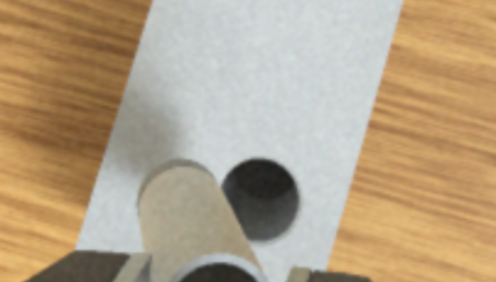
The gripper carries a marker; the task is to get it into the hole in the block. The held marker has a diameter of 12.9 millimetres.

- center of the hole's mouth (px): [258, 200]
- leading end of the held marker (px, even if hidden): [178, 201]
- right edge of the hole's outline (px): [299, 200]
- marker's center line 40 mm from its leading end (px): [198, 261]
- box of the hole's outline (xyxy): [218, 158, 298, 242]
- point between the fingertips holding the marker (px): [221, 274]
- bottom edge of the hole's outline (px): [258, 242]
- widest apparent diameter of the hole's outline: 84 px
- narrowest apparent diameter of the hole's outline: 81 px
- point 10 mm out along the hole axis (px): [255, 212]
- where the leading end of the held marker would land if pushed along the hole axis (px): [190, 179]
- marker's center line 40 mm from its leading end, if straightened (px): [147, 262]

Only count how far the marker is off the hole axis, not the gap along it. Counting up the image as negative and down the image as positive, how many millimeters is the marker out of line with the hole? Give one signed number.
-3.4 mm

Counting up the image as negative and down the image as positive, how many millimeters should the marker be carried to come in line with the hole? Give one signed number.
+3.4 mm

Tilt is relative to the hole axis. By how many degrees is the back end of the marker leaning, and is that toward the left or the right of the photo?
9°, toward the right.

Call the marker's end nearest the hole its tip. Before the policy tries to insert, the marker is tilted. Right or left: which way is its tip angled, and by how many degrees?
Left, 9 degrees
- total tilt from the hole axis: 9 degrees
